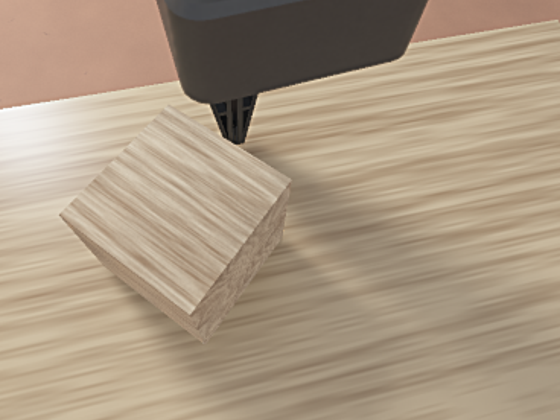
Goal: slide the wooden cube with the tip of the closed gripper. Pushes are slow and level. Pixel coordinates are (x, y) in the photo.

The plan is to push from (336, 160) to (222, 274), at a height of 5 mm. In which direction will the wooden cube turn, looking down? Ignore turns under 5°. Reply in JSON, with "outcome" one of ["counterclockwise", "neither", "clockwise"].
{"outcome": "clockwise"}
